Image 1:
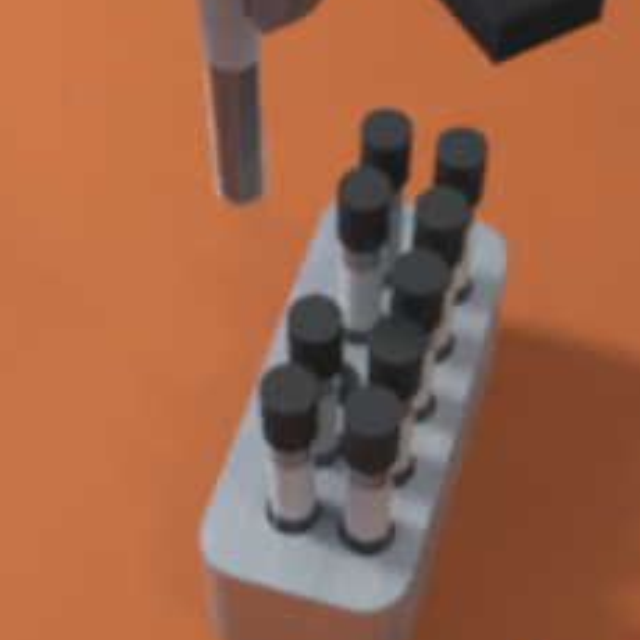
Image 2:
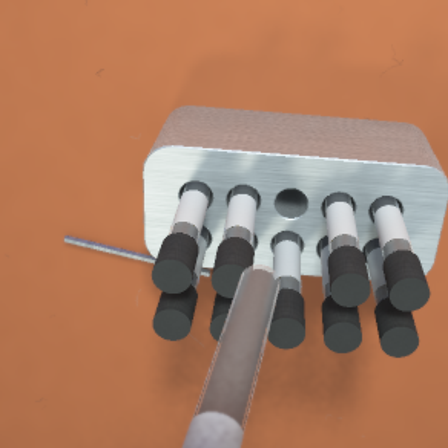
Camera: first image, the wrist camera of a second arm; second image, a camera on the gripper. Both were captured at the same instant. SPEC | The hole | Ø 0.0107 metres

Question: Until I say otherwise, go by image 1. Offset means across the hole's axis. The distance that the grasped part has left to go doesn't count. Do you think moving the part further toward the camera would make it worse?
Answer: Yes

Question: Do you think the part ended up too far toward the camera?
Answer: Yes

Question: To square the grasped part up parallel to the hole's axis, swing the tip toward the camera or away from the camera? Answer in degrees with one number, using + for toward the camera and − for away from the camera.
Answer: 7

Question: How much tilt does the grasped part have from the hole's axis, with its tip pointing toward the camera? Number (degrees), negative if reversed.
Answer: -7

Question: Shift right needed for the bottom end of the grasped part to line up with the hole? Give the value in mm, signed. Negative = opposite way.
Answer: 17.1

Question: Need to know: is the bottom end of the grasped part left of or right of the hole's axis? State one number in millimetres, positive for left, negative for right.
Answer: 17.1
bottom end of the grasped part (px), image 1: (241, 190)
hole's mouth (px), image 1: (339, 383)
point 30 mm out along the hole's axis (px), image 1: (339, 305)
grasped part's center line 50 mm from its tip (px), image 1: (229, 19)
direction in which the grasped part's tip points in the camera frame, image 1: [-0.06, 0.44, 0.89]
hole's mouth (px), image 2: (291, 204)
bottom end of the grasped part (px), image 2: (260, 279)
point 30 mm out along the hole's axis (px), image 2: (291, 250)
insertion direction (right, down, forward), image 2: [0.03, -0.49, 0.87]
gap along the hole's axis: 70.9 mm
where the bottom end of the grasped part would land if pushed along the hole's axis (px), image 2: (270, 157)
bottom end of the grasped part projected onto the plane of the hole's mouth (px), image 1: (257, 395)
